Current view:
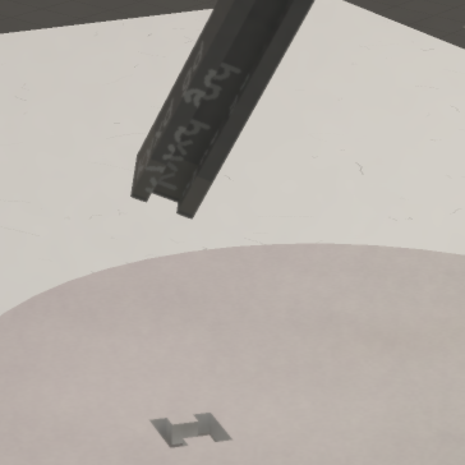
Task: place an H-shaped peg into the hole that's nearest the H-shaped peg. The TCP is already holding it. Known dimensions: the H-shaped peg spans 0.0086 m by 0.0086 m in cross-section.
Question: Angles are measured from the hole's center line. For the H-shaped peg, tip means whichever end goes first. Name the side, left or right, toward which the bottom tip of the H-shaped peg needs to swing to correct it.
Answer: right
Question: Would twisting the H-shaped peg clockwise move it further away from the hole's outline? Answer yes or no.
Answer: Yes
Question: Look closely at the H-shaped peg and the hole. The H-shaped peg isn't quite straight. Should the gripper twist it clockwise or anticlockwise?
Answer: anticlockwise
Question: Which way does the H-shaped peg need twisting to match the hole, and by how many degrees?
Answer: Counterclockwise, 19°
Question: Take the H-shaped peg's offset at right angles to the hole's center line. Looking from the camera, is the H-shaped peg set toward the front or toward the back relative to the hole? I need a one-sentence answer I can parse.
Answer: It is set toward the back.
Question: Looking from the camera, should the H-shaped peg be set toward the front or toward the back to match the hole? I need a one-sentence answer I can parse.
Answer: It should be set toward the front.
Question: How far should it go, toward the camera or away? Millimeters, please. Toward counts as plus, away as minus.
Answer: +1.4 mm
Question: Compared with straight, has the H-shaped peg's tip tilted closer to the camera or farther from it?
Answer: Farther from the camera.
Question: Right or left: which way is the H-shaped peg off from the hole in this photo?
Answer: It's off to the left.
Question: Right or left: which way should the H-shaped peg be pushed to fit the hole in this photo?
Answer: It should be pushed to the right.
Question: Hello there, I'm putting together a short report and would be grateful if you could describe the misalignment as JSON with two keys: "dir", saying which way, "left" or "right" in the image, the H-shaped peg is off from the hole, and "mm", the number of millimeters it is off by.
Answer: {"dir": "left", "mm": 5.0}
